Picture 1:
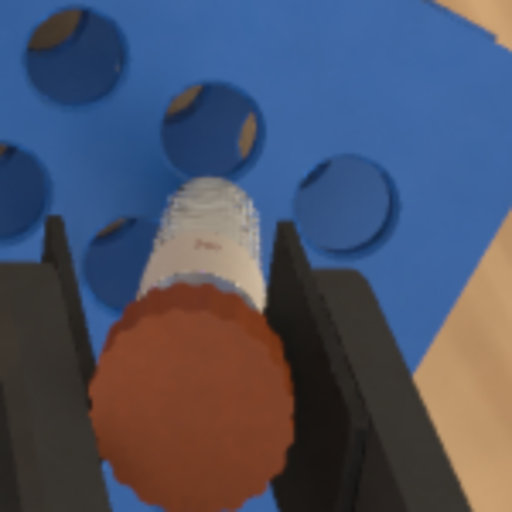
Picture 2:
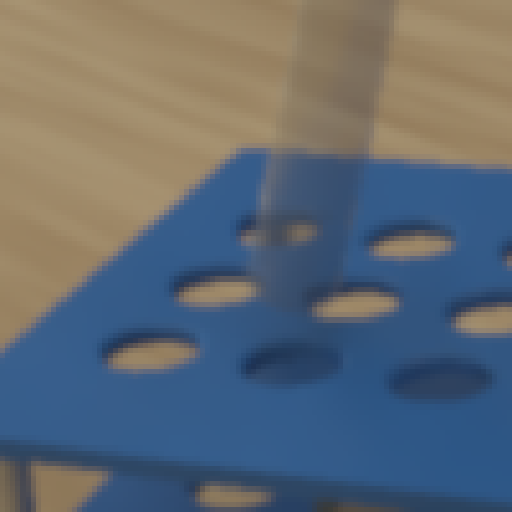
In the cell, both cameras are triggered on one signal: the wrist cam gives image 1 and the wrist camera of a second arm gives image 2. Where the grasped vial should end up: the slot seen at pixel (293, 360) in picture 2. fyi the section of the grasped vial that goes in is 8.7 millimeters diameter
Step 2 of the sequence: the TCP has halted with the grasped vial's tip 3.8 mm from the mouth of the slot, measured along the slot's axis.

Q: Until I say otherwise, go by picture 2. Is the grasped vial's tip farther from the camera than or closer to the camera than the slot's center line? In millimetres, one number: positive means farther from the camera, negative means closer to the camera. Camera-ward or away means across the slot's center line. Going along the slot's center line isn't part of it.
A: 7.4
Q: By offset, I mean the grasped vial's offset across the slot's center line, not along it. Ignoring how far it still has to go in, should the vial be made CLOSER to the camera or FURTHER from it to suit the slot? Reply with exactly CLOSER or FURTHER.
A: CLOSER
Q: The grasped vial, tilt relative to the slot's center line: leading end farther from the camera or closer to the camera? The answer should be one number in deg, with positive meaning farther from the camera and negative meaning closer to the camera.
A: 11
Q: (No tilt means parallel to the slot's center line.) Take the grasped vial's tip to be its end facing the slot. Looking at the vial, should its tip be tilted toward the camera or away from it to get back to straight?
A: toward
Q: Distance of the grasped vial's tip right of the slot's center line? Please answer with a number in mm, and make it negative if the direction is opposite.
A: 0.5
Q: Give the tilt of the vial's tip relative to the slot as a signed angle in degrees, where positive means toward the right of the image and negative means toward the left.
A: -14°
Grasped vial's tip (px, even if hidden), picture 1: x=210, y=223
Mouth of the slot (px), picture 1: x=211, y=133
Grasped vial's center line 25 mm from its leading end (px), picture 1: x=206, y=259
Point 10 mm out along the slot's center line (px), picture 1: x=237, y=164
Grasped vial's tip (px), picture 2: x=291, y=289
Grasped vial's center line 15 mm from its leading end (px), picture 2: x=319, y=152
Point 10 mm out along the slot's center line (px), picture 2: x=283, y=259
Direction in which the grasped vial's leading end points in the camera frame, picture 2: [-0.19, 0.90, 0.40]
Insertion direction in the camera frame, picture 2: [0.07, 0.96, 0.25]
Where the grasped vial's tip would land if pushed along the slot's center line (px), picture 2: x=295, y=326
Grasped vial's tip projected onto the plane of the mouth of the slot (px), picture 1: x=201, y=211
